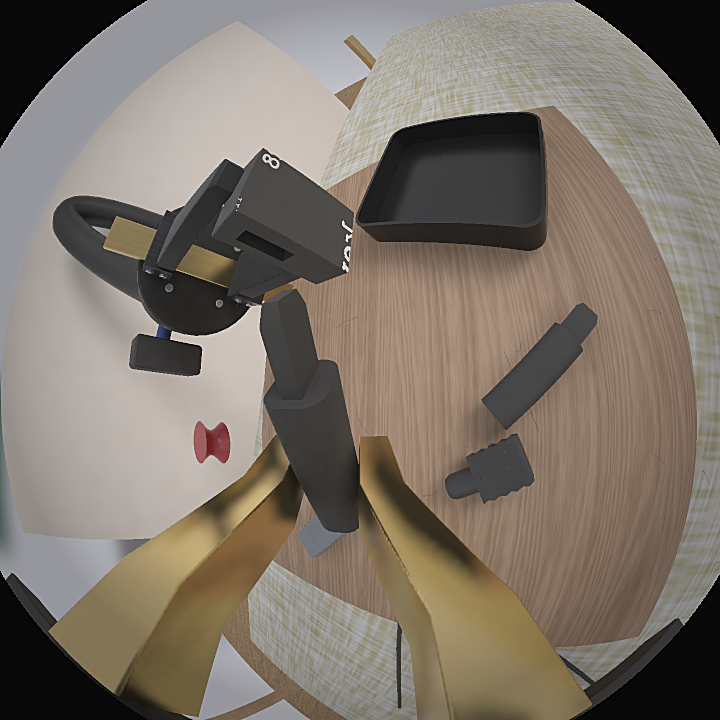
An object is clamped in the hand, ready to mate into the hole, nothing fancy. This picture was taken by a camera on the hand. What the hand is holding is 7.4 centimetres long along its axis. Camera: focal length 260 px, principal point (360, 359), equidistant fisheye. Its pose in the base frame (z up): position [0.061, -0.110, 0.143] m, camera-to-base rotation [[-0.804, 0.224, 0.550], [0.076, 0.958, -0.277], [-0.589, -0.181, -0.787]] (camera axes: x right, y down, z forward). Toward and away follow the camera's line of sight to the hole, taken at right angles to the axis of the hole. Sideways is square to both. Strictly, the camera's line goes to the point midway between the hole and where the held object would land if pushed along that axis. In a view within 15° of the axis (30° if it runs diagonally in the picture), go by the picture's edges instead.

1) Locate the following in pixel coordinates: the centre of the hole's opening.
(265, 246)
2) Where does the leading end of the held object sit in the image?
(280, 295)
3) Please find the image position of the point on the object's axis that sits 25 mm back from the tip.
(307, 399)
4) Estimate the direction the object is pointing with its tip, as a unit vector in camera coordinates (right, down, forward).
[-0.13, -0.88, -0.45]
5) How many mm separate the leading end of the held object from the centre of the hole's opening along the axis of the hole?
17.1 mm
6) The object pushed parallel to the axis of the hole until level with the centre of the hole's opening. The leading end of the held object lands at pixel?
(294, 227)
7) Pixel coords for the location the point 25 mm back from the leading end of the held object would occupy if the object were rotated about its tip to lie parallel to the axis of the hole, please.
(264, 424)
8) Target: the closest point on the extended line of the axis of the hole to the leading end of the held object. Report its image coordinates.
(251, 308)
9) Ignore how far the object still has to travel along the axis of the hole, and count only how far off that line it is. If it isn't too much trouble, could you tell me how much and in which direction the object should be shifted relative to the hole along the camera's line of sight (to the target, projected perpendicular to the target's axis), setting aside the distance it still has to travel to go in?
10.6 mm away from the camera
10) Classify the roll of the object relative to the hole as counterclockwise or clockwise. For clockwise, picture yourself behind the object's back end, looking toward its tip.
Clockwise
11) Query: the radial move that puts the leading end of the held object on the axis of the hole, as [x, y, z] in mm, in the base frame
[11.8, -2.1, -0.3]
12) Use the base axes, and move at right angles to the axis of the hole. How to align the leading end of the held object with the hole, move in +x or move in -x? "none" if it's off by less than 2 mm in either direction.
+x
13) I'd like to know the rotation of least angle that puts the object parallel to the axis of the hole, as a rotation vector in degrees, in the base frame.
[36, -6, 13]
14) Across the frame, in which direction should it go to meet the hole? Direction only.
left
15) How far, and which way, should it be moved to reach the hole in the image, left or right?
5.7 mm left
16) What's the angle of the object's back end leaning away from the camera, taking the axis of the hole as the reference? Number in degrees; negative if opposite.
31
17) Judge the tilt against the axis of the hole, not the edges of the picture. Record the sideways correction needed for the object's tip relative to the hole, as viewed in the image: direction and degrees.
Right, 24°
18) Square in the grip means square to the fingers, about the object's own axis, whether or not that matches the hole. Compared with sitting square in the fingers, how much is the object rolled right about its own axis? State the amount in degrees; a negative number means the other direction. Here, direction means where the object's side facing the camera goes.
-6
